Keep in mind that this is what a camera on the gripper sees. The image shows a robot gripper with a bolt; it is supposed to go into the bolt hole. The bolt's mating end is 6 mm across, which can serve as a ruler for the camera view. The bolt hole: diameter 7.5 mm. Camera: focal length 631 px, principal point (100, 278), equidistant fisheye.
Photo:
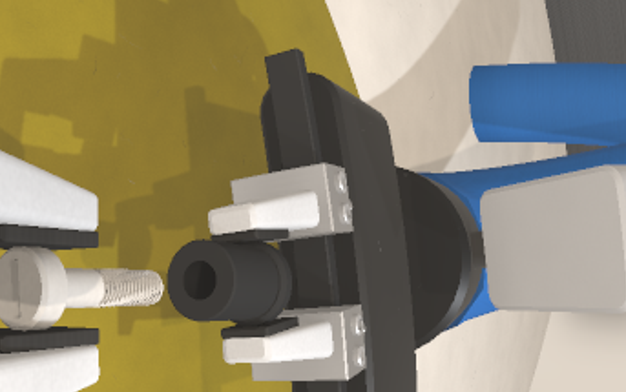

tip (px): (149, 287)
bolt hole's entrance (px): (199, 280)
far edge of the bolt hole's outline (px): (183, 279)
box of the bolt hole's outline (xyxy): [183, 260, 216, 300]
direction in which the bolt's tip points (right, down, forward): [0.65, 0.01, 0.76]
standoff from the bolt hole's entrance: 16.8 mm
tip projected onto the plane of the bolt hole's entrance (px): (201, 289)
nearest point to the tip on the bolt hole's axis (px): (147, 277)
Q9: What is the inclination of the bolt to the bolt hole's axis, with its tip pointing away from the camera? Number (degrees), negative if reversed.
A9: 0.0
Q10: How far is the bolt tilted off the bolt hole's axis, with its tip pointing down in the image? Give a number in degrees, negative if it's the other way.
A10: -1.4
